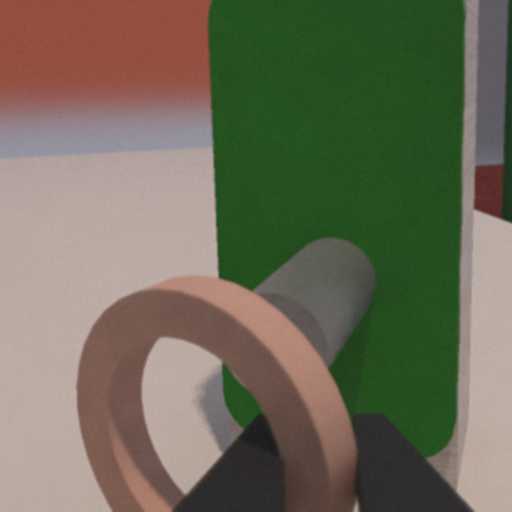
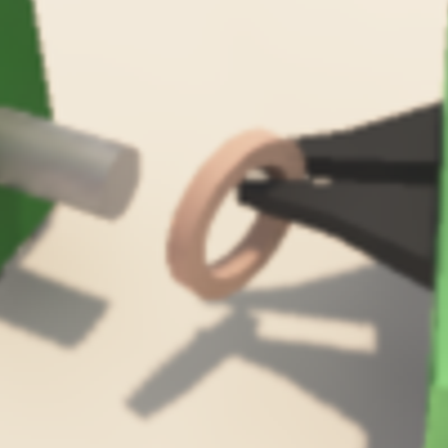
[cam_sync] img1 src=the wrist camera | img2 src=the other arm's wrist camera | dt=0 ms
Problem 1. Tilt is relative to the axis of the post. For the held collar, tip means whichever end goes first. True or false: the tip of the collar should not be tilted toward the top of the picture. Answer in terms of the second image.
True

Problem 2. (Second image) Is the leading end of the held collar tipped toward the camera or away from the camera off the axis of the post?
Away

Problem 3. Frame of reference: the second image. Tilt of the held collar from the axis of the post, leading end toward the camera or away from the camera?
Away

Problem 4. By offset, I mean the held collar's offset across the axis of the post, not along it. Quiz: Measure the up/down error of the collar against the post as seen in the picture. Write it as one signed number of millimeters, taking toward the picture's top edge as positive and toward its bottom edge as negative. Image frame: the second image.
+1.8 mm

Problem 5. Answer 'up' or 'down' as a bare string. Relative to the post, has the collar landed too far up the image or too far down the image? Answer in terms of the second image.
up

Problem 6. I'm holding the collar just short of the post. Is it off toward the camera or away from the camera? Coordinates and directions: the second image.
It's off away from the camera.

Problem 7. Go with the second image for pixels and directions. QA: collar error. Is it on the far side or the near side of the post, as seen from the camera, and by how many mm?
Far side, 1.5 mm
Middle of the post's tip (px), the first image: (273, 347)
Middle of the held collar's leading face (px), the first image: (221, 426)
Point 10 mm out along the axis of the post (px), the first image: (252, 371)
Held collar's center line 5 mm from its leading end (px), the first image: (196, 443)
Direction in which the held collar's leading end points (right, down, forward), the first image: [0.54, -0.17, 0.82]
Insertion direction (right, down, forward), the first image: [0.30, -0.17, 0.94]
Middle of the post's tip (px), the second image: (122, 183)
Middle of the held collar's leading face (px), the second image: (226, 209)
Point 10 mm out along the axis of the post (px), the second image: (157, 195)
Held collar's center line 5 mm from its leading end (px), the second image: (242, 218)
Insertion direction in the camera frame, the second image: [-0.84, -0.27, 0.47]
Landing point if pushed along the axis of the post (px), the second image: (126, 177)
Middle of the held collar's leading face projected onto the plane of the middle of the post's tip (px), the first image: (286, 348)
